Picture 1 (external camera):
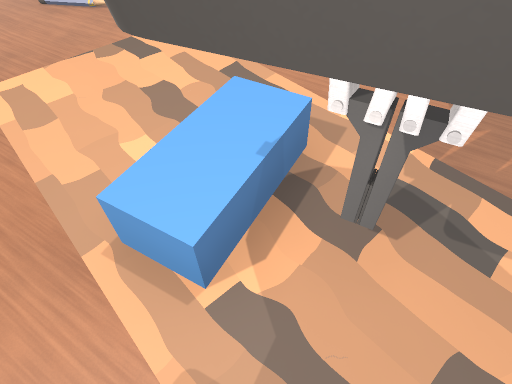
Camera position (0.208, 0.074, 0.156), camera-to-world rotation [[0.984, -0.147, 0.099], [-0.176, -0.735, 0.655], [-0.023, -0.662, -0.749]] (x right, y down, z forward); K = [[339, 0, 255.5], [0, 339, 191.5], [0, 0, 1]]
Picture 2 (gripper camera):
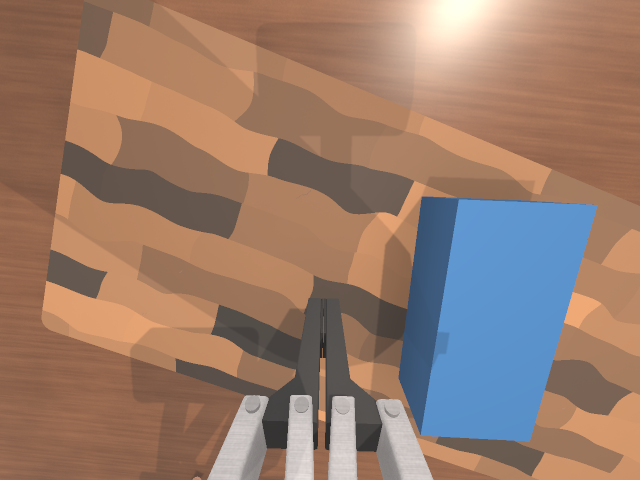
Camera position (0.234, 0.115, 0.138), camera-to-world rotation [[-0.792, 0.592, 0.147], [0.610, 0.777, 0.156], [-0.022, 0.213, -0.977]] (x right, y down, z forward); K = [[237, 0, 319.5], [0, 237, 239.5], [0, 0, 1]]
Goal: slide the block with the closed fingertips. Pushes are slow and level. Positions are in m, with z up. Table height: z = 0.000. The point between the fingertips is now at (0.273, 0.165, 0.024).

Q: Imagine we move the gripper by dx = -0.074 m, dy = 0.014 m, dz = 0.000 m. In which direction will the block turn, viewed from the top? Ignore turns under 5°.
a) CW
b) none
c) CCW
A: a
